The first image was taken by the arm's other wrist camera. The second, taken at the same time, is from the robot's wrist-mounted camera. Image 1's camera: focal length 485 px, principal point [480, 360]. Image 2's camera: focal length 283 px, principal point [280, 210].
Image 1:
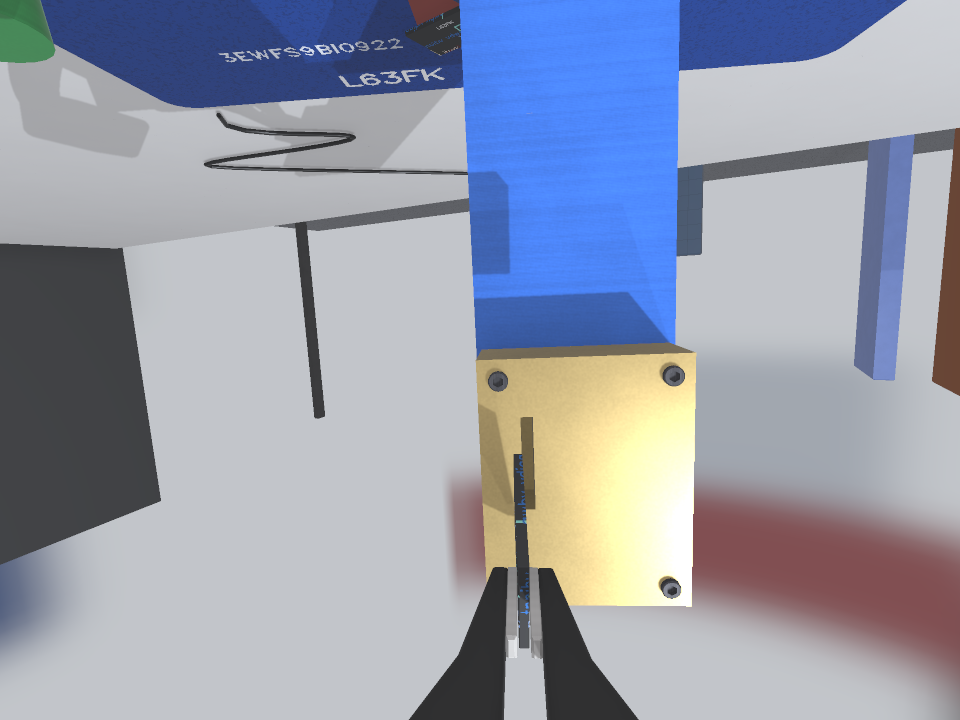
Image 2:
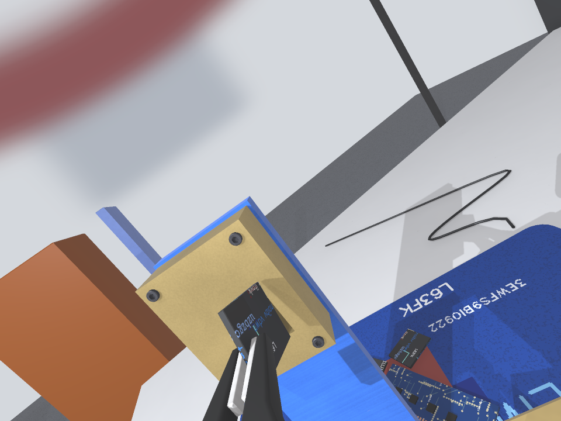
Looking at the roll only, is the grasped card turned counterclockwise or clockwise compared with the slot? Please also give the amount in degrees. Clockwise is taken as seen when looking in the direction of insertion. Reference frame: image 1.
Clockwise, 1°

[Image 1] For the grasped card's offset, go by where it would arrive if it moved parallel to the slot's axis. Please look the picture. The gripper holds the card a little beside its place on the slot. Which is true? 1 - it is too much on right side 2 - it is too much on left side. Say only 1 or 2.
2

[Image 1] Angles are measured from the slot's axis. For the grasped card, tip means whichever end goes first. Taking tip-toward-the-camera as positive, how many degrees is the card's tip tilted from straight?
19 degrees

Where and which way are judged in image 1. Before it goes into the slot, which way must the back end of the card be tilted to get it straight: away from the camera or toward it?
The back end must be tilted 19° toward the camera.

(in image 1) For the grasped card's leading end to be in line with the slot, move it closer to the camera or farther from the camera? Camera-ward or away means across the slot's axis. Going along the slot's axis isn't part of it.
Closer

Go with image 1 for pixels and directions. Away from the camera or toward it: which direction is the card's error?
Away from the camera.
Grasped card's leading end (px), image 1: [518, 491]
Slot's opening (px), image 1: [528, 463]
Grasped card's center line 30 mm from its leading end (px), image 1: [523, 600]
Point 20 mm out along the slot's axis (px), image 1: [530, 497]
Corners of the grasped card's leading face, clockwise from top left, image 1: [513, 453], [522, 453], [522, 526], [514, 526]
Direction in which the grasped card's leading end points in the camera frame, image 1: [0.04, -0.46, 0.89]
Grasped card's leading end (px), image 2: [272, 309]
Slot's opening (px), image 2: [274, 311]
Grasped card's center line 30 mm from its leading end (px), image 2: [244, 346]
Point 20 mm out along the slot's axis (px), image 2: [271, 346]
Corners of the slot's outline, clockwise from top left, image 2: [253, 291], [259, 287], [294, 330], [288, 334]
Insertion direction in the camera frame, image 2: [0.03, -0.27, 0.96]
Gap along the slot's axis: 6.5 mm
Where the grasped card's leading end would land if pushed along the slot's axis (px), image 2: [273, 300]
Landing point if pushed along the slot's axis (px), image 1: [518, 481]

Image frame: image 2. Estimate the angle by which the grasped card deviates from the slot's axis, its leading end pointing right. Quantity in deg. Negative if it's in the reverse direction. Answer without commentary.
13

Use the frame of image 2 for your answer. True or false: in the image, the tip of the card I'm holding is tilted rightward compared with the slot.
True
